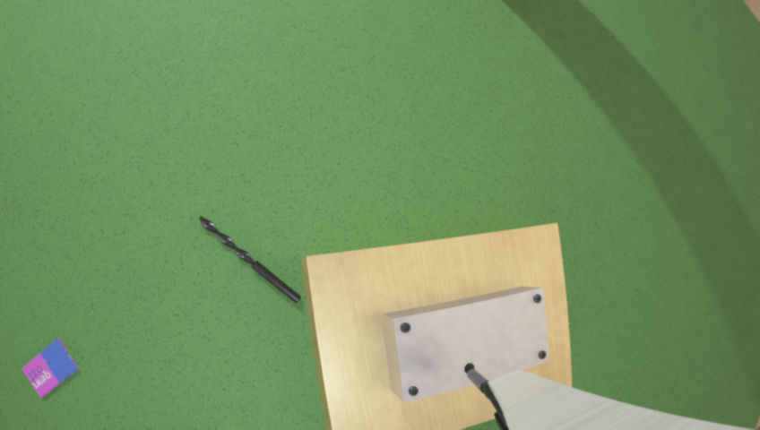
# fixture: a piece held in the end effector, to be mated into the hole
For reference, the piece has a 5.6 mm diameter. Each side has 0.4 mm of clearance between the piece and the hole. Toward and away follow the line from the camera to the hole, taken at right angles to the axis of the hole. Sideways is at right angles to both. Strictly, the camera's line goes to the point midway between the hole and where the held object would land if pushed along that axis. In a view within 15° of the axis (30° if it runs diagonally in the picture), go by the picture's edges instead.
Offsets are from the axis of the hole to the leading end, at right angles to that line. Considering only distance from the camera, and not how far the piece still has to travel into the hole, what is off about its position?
It is too close to the camera
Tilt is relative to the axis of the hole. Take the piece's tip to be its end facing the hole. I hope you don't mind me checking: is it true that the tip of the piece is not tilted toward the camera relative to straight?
Yes
